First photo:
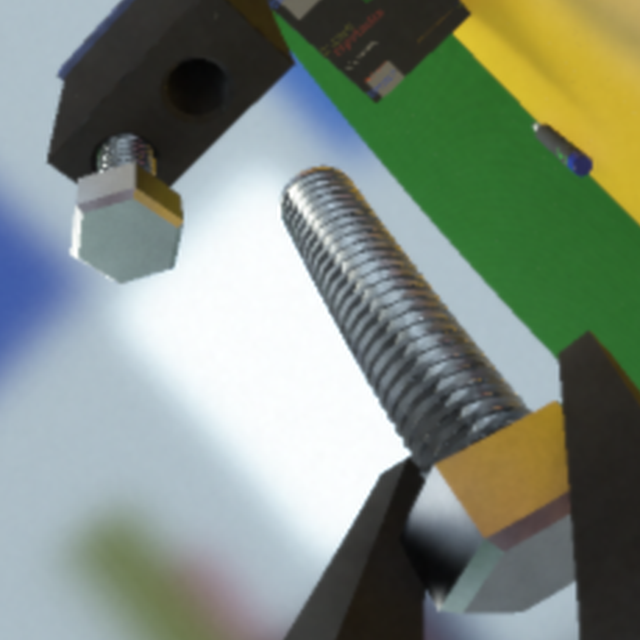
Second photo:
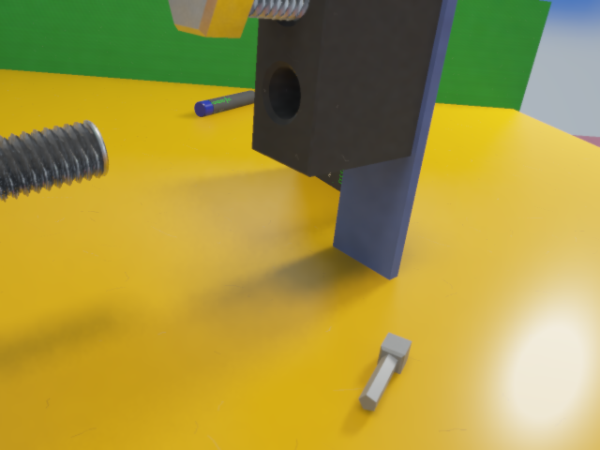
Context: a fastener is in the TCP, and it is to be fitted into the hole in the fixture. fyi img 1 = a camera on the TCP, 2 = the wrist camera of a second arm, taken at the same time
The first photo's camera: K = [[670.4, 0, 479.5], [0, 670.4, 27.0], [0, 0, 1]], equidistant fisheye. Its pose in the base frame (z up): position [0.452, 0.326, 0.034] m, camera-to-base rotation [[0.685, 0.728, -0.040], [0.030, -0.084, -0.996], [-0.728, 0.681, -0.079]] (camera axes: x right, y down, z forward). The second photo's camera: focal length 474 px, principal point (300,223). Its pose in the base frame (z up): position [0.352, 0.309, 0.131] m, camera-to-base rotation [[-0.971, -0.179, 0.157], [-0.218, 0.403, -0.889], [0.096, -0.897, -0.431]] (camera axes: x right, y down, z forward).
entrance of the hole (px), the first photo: (197,90)
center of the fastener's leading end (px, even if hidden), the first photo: (316,200)
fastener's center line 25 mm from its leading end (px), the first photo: (352,260)
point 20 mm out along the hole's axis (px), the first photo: (202,121)
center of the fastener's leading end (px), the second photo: (97,148)
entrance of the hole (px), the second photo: (280,93)
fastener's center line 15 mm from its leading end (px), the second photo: (50,158)
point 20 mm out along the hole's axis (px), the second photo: (237,96)
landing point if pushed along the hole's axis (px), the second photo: (256,130)
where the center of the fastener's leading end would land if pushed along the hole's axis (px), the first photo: (268,79)

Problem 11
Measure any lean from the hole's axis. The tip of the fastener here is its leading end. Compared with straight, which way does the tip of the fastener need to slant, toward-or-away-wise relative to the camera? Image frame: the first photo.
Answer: Toward the camera

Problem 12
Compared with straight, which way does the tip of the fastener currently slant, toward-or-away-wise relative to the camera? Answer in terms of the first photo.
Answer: Away from the camera

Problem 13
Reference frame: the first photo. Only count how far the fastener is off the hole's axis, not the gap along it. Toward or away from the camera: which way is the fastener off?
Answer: Away from the camera

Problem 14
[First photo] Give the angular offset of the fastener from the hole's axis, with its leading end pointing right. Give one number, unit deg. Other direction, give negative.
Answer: -4.1

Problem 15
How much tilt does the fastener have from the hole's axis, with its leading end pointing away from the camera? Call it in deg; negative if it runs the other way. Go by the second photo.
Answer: -0.4
